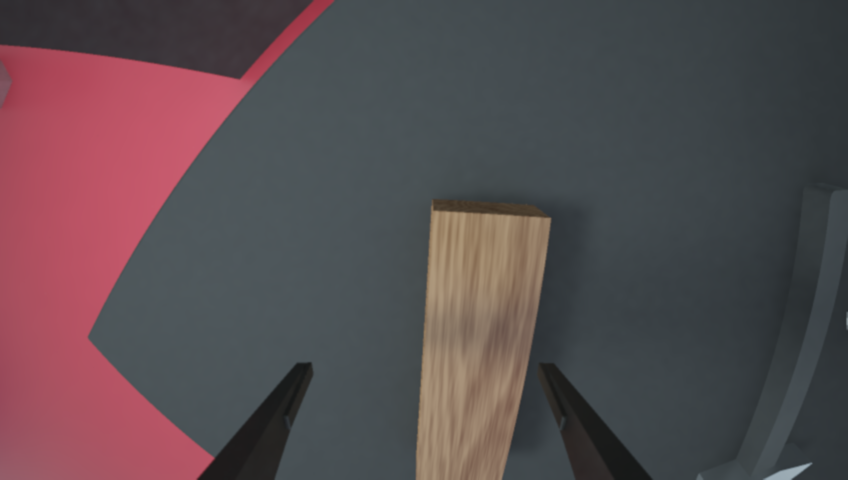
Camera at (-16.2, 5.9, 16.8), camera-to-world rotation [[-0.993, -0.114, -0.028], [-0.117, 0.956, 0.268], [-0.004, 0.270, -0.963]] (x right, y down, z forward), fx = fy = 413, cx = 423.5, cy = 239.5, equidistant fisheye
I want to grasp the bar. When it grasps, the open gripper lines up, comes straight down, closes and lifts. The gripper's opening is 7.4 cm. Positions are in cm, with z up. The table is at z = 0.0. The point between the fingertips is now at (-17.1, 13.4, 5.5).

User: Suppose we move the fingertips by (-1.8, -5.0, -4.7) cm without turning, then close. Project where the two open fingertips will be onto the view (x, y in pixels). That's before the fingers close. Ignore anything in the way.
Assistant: (392, 199) and (574, 201)

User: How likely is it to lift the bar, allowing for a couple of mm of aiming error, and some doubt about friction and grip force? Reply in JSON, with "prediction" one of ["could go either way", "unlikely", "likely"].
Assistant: {"prediction": "could go either way"}

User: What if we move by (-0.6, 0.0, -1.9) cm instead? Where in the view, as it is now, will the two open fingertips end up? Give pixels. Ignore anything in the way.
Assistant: (341, 343) and (541, 342)

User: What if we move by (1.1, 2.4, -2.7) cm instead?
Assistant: (303, 377) and (482, 380)

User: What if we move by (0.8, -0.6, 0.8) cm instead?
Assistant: (281, 363) and (522, 366)

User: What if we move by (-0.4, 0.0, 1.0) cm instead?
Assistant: (316, 387) and (555, 386)
